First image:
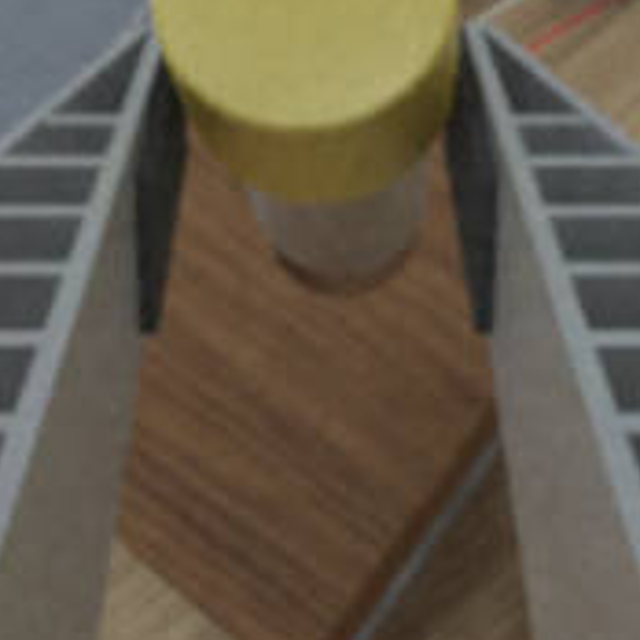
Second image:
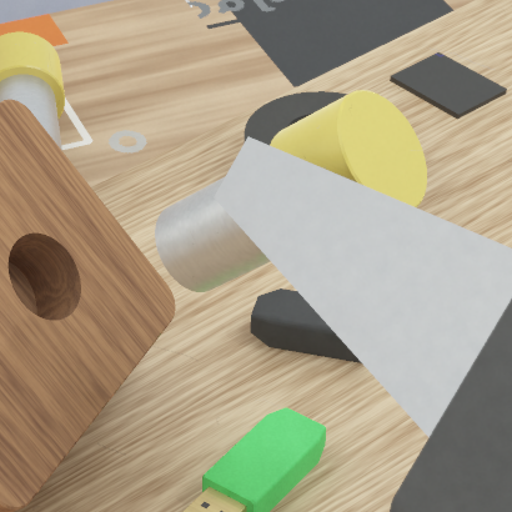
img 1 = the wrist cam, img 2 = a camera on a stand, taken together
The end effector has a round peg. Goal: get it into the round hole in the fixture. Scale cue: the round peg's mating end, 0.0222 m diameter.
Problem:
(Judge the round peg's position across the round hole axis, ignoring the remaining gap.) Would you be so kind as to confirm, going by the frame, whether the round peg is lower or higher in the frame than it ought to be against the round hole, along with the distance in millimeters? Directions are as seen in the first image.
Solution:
Lower, 10.0 mm
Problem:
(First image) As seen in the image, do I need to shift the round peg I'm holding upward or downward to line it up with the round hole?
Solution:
upward
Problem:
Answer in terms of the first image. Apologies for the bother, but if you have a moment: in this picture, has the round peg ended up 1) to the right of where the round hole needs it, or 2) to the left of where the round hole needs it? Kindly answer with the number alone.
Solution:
1
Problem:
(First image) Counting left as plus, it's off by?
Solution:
-3.3 mm
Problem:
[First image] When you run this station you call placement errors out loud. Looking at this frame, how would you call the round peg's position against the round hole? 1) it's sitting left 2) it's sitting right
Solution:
2
